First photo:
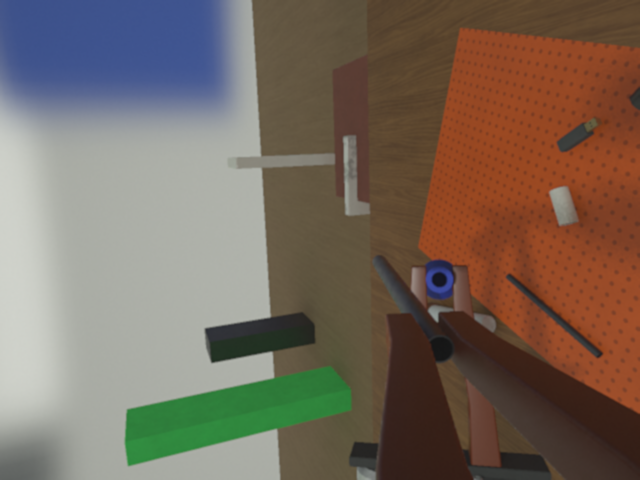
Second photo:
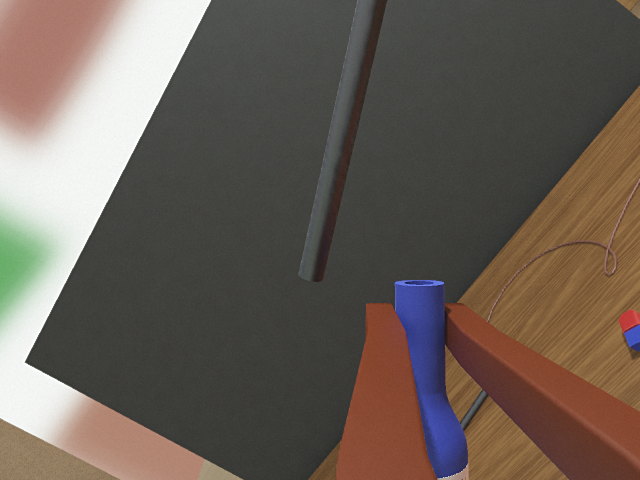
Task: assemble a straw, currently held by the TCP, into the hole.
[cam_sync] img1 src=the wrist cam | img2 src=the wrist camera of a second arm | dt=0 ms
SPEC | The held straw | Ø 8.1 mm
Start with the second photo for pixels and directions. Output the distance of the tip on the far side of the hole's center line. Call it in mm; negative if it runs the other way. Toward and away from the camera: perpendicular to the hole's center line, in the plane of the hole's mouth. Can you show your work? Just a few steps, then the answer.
Tip at [310, 276], hole at [419, 282]
Gap along the axis ≈ 1.4 mm
Pushed straight in, it lands at [310, 281]
Its miss has a component of 3.0 px farther from the camera
Scale that way ≈ 0.41 px/mm
Offset = 3.0 / 0.41 = 7.3 mm
So: 7.3
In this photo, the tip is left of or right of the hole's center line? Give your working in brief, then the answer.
Tip at [310, 276], hole at [419, 282]
Gap along the axis ≈ 1.4 mm
Pushed straight in, it lands at [310, 281]
Its miss has a component of 108.1 px left
Scale that way ≈ 3.25 px/mm
Offset = 108.1 / 3.25 = 33.3 mm
So: left
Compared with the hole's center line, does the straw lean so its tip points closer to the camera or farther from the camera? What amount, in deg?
farther, 11 degrees
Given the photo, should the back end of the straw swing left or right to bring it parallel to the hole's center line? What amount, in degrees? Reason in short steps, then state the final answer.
Tip at [310, 276]
50 mm back along its center line: [345, 119]
If it were straight, that would be at [306, 119]
The difference has a component of 41.3 px right
At about 3.27 px/mm, that's 41.3 / 3.27 = 12.6 mm
Its back end leans asin(12.6 / 50) = 15° that way, so its tip points left
So: left, 15 degrees
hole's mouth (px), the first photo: [439, 279]
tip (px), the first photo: [379, 261]
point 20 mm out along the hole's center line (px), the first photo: [439, 279]
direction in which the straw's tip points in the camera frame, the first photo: [0.01, -0.13, 0.99]
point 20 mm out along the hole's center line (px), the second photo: [418, 215]
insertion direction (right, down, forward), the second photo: [0.02, 1.00, 0.03]
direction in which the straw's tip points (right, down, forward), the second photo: [-0.21, 0.95, 0.25]
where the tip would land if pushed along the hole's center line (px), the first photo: [379, 262]
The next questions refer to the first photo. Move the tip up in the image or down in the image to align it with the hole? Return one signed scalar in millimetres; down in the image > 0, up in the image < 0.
10.0
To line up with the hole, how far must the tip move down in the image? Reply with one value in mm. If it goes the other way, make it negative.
10.0
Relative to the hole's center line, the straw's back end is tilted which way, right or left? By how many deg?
right, 14 degrees
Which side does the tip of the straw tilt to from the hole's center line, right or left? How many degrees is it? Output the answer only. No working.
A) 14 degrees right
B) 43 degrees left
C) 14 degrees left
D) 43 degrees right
C
